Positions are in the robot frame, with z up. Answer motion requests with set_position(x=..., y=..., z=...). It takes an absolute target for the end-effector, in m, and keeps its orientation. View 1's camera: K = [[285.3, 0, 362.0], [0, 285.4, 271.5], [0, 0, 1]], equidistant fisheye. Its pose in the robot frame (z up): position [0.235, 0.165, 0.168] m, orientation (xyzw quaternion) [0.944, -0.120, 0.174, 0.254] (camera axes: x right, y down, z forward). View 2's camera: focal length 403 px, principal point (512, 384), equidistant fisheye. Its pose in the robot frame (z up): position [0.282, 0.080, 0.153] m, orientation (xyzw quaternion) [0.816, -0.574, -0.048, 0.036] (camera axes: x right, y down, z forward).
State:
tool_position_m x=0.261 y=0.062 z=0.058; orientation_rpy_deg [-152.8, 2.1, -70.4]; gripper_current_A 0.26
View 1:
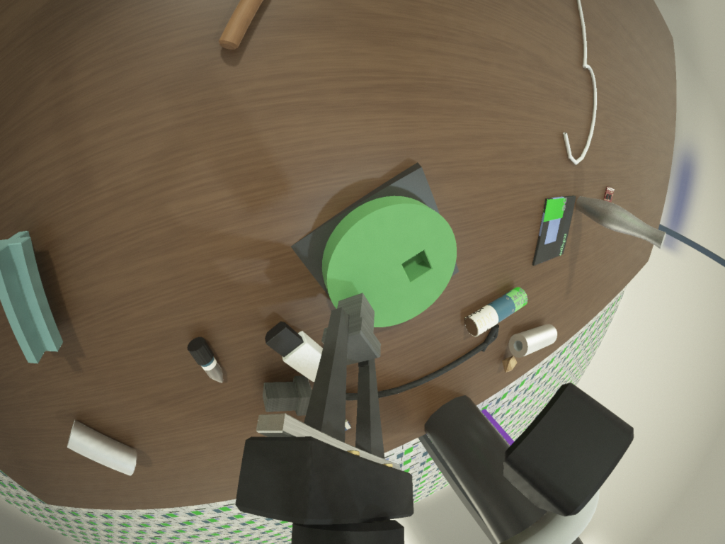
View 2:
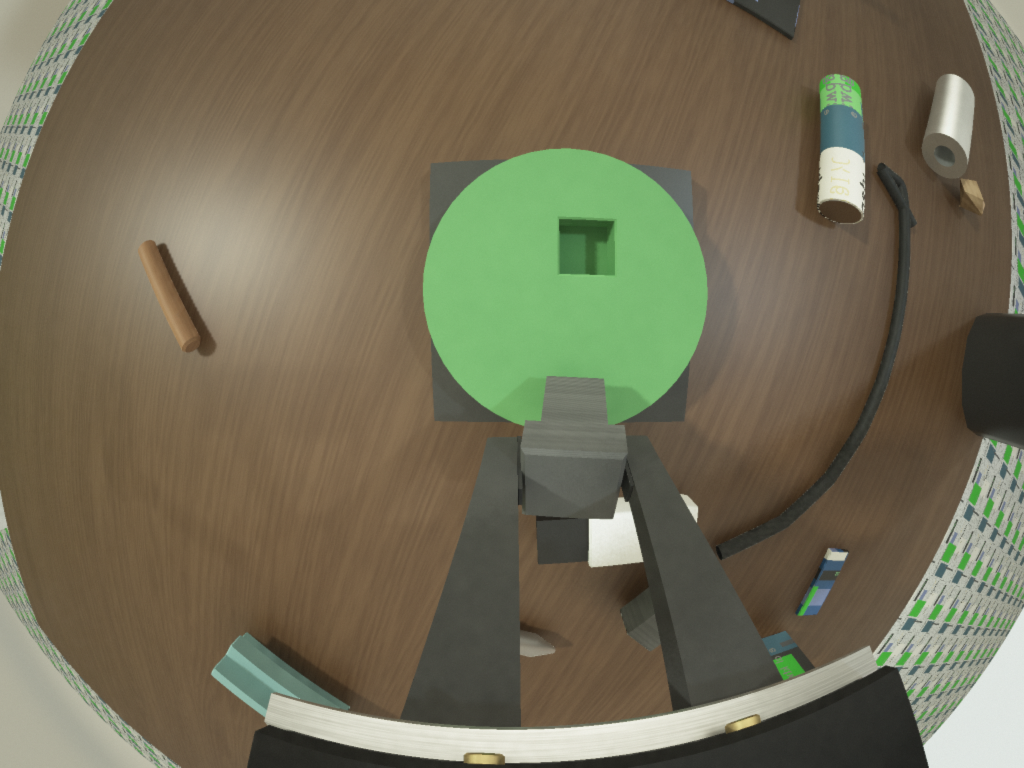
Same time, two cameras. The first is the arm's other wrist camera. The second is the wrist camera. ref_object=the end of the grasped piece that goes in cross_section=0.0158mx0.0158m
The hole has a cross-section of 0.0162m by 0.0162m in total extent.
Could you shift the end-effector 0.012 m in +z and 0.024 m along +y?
set_position(x=0.261, y=0.086, z=0.070)
